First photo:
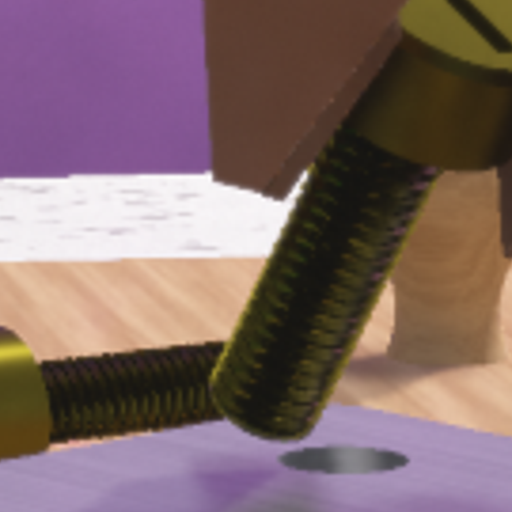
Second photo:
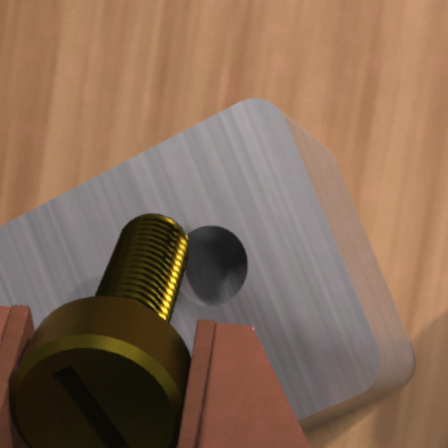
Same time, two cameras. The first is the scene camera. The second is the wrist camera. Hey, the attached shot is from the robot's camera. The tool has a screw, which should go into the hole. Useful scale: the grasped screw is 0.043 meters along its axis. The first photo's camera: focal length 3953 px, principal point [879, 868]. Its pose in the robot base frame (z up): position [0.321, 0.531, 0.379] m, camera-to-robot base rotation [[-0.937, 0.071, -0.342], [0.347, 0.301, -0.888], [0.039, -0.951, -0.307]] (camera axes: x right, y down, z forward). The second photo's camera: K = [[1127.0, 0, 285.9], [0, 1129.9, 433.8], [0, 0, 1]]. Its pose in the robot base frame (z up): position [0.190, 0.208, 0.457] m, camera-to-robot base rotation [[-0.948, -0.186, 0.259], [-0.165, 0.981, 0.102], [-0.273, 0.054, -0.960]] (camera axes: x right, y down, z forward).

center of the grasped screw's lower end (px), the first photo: [261, 406]
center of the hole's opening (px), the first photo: [343, 459]
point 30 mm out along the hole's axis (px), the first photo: [342, 107]
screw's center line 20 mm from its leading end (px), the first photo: [348, 226]
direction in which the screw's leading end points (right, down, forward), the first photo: [-0.45, 0.67, 0.59]
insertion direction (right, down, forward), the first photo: [-0.04, 0.95, 0.31]
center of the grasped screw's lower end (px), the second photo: [154, 245]
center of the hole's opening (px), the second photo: [209, 265]
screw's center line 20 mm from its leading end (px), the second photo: [131, 313]
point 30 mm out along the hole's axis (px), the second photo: [121, 242]
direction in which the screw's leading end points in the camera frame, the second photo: [0.05, -0.56, 0.83]
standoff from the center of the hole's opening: 5 mm
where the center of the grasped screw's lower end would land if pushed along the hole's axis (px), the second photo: [167, 248]
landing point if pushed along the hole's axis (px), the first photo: [261, 459]
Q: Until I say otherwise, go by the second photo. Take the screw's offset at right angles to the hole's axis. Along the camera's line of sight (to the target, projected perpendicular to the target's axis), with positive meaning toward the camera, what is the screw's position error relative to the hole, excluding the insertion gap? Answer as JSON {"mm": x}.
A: {"mm": -7}
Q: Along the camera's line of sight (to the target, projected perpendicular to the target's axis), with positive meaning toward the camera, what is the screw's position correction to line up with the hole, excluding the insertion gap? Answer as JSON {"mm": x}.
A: {"mm": 7}
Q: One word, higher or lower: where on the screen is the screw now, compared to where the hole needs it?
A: higher
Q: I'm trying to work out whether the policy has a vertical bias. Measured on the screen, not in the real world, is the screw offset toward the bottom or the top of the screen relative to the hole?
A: Top
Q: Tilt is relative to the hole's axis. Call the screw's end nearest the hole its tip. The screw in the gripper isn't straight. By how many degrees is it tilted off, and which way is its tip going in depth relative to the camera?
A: 20.7°, tip away from the camera
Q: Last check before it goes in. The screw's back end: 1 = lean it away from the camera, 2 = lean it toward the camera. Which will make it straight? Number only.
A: 1
